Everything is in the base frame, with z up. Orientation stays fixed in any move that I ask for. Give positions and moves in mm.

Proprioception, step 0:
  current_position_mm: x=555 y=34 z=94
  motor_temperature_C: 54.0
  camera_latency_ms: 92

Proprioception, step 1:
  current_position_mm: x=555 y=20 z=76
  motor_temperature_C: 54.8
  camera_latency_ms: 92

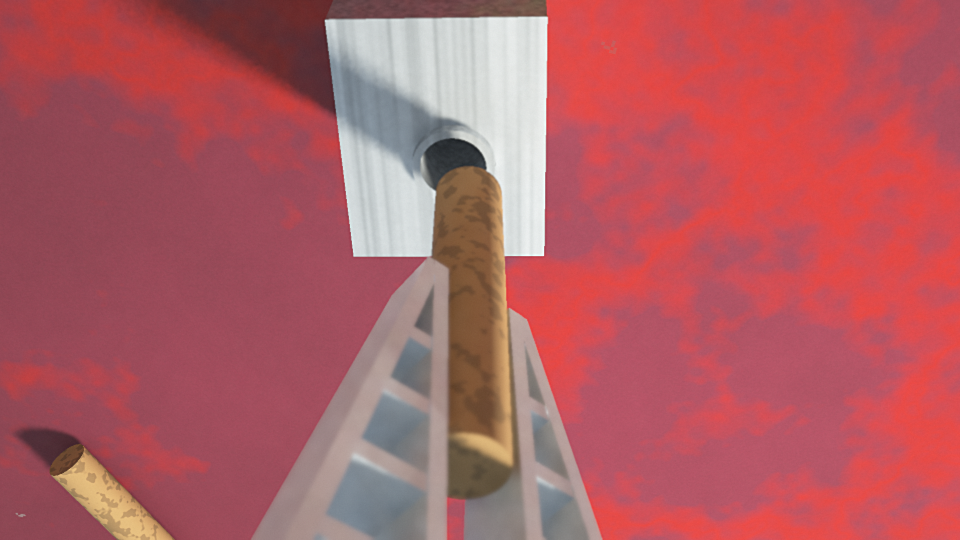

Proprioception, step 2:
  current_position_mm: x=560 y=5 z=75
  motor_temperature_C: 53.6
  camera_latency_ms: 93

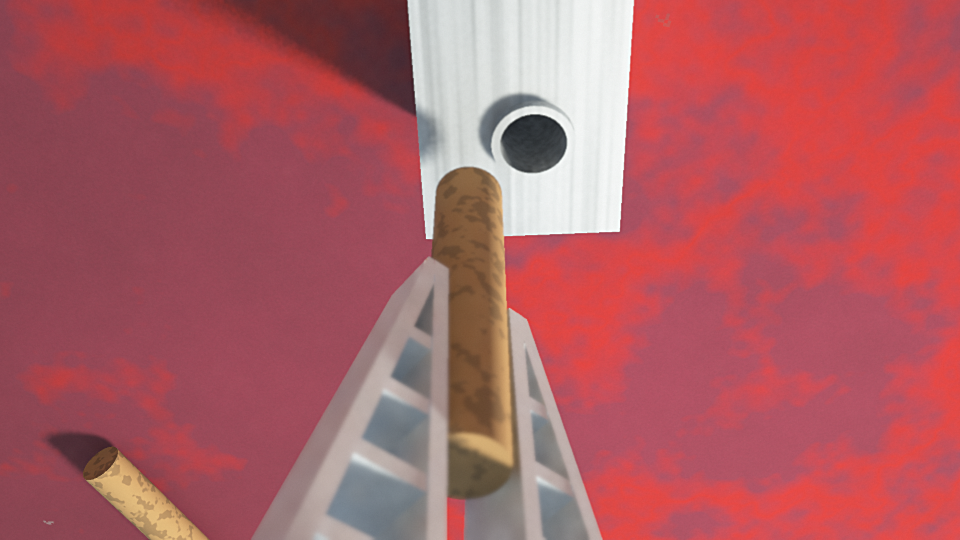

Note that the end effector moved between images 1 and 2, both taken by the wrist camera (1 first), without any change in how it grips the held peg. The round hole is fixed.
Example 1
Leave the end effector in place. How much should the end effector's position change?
x=0 y=0 z=0
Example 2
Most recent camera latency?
93 ms
